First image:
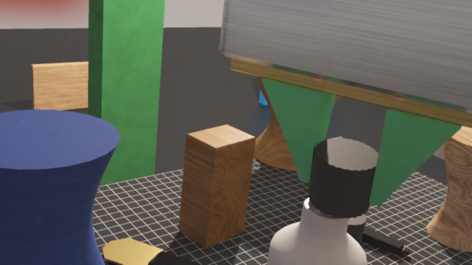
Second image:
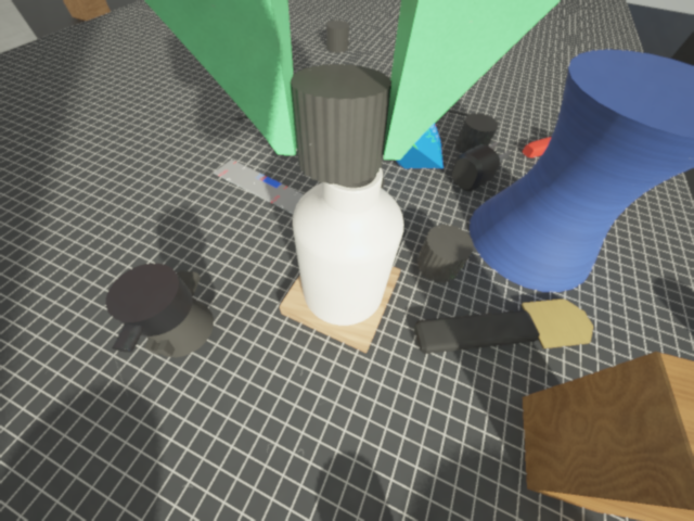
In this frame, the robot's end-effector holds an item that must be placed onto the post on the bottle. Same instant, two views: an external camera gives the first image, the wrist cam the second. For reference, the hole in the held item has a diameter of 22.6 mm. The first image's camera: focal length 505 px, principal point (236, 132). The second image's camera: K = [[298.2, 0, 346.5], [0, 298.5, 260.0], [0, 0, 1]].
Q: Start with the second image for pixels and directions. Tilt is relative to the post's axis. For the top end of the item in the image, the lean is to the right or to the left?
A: left
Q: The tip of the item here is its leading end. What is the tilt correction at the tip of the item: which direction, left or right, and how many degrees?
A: Left, 2°
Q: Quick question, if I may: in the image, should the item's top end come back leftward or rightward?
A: It should come back 2° rightward.
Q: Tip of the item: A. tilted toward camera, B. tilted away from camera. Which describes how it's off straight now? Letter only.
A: A
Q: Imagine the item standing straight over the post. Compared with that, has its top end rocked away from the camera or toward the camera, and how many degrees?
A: Away from the camera, 8 degrees.
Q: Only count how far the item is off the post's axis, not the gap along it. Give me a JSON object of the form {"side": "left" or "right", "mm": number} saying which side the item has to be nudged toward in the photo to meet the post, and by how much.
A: {"side": "right", "mm": 4}
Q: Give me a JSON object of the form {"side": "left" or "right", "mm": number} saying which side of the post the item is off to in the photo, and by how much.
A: {"side": "left", "mm": 4}
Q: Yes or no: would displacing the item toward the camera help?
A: No
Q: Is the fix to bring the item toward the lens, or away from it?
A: Away from the lens, 1 mm.
